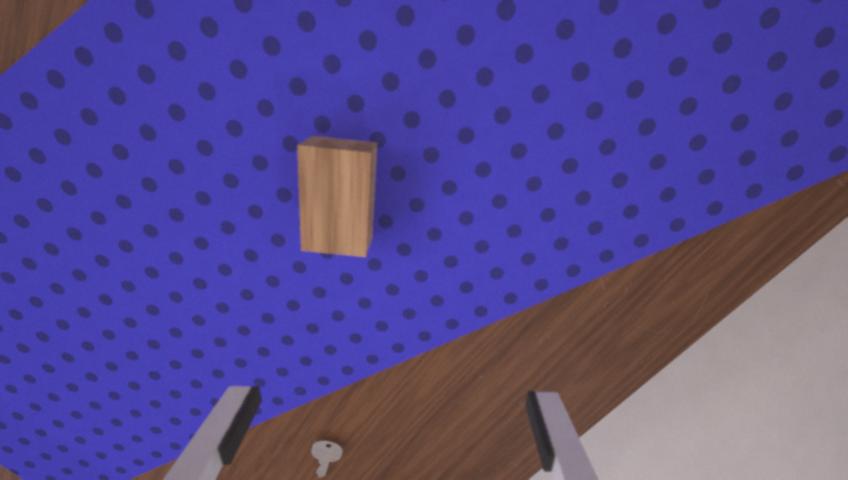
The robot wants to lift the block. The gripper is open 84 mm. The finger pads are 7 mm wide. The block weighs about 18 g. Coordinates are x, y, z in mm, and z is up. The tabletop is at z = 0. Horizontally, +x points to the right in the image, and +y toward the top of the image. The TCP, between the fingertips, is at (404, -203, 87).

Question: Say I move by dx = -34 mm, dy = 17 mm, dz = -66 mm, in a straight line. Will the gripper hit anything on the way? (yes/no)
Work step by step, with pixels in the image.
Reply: Path of the gripper's tip: (393, 395) to (331, 251)
Height above the table: 87 mm to 21 mm
Nothing is in the way.
Answer: no
